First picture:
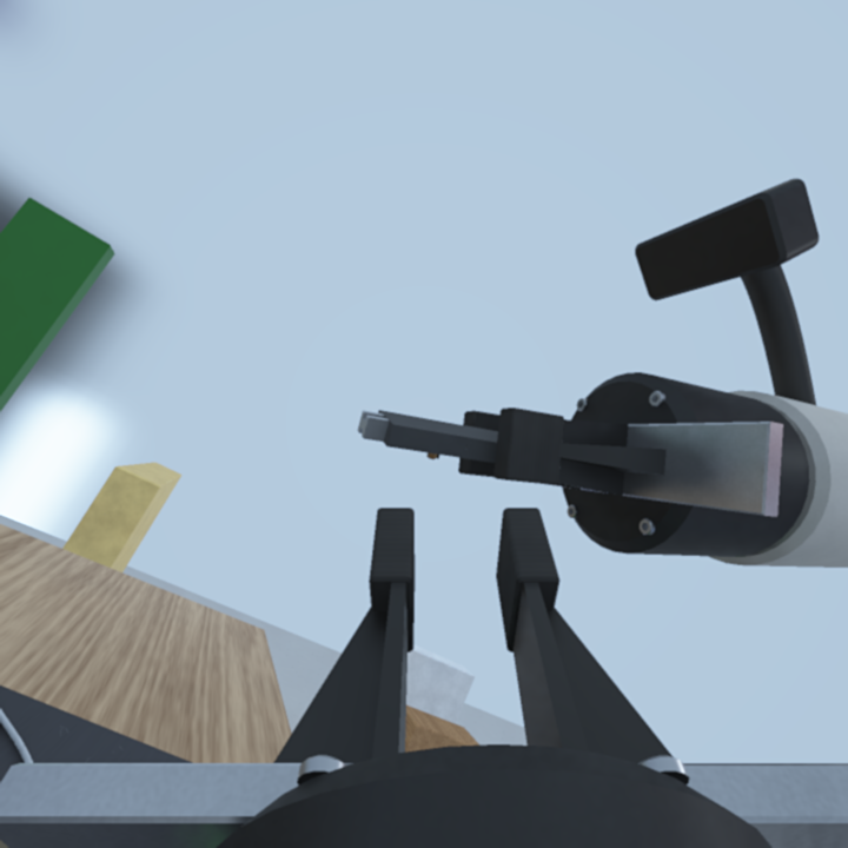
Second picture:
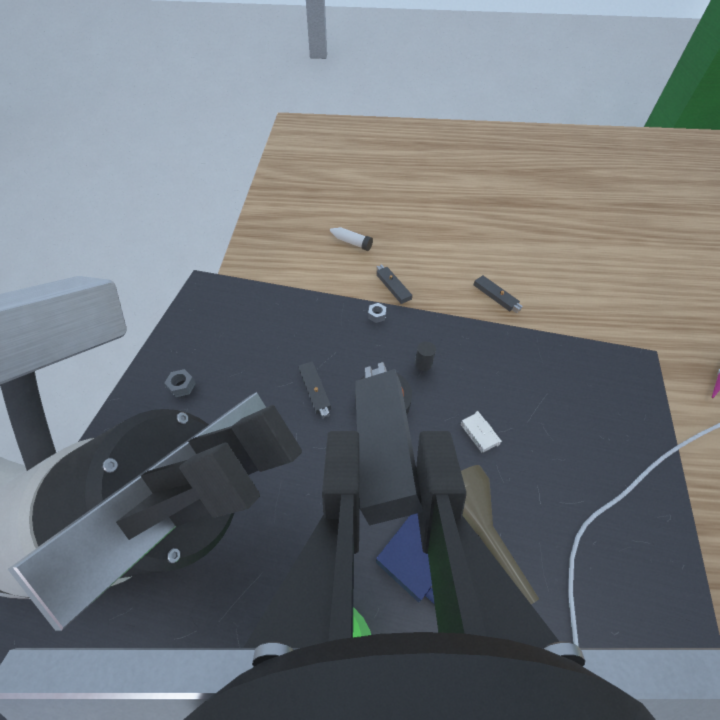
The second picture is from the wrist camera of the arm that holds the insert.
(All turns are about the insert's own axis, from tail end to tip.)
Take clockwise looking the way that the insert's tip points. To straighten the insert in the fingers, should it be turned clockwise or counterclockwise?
Clockwise
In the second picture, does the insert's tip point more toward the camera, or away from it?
Away
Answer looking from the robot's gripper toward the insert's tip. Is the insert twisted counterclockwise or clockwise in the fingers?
Counterclockwise
